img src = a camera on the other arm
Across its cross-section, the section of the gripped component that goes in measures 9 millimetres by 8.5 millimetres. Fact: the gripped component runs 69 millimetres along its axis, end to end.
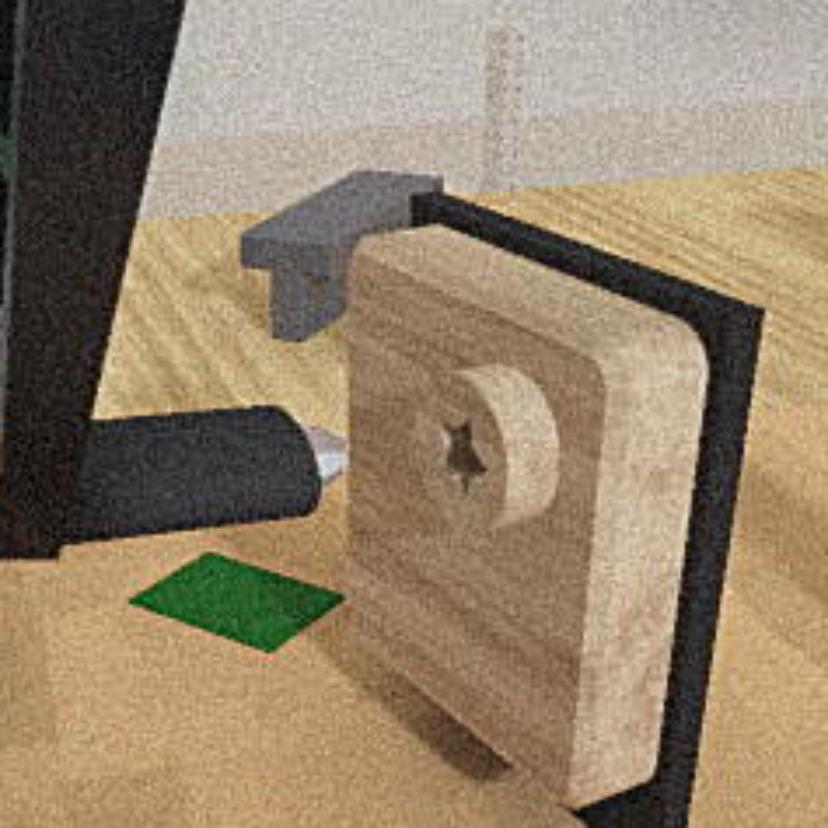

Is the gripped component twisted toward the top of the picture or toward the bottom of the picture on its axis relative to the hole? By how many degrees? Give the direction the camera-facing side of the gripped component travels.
5 degrees down
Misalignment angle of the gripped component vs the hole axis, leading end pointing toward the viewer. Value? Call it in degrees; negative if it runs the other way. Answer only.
0
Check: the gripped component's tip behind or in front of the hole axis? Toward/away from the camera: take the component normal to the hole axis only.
behind
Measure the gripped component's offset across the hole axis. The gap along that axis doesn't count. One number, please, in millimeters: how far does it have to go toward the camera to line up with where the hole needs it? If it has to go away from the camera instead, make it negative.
+4 mm
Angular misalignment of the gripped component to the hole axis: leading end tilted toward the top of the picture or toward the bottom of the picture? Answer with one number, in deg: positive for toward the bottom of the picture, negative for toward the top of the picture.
7
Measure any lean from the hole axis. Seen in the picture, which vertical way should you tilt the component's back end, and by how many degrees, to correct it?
Down, 7°
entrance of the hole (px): [459, 455]
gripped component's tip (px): [341, 454]
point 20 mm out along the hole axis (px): [302, 494]
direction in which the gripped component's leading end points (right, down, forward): [0.87, -0.15, 0.47]
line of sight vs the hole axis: 57 degrees
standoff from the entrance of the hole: 12 mm
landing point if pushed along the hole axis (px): [433, 432]
